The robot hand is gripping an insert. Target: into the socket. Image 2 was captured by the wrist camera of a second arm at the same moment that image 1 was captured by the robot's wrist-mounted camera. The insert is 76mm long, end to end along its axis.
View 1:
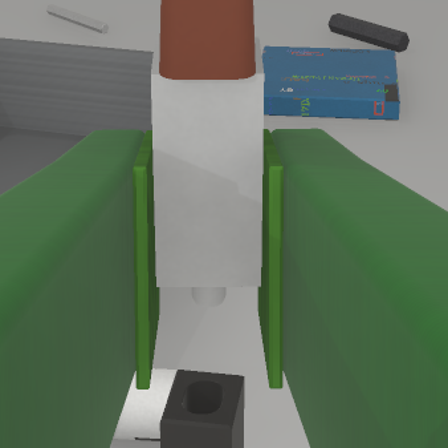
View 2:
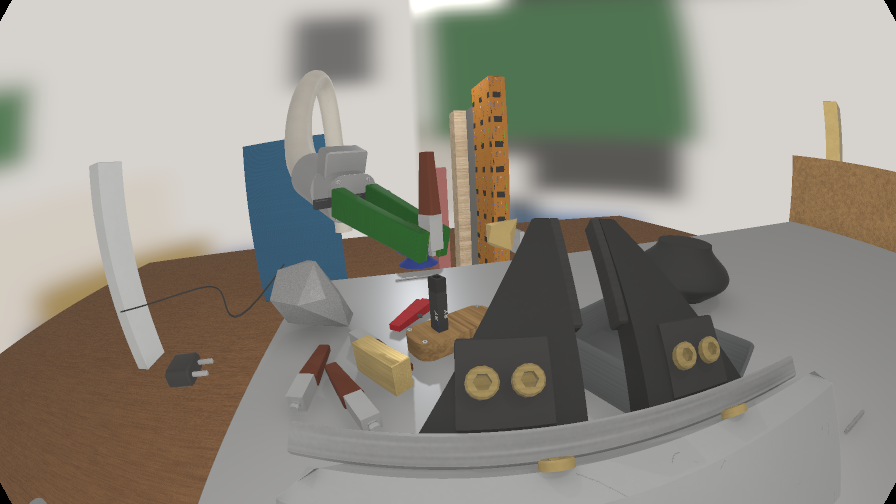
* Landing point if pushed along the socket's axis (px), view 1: [209, 407]
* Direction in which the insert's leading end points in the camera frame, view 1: [0.01, 0.92, 0.38]
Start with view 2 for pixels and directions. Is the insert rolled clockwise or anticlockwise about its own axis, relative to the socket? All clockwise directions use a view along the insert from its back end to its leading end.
Anticlockwise
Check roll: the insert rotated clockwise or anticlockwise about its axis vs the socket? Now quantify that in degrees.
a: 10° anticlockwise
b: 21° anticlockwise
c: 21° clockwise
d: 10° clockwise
a
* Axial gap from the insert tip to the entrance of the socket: 16.6 mm
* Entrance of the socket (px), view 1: [203, 396]
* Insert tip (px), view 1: [208, 295]
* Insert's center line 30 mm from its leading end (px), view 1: [207, 63]
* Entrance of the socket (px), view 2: [436, 276]
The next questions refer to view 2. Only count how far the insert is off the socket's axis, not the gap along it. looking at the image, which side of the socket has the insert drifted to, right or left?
left
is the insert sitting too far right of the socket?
no
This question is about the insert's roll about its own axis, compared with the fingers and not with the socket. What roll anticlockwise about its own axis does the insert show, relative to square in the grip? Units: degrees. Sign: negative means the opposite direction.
0
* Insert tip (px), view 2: [432, 255]
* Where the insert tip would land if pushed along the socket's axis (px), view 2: [433, 276]
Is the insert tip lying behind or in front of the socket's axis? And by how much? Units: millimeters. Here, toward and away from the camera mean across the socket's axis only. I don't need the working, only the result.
Behind, 1.3 mm
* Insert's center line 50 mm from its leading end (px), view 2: [428, 187]
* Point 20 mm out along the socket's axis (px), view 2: [434, 251]
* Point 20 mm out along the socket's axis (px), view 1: [202, 260]
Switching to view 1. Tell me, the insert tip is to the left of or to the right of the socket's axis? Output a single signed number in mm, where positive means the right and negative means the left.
0.8
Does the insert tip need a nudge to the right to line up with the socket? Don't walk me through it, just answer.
No
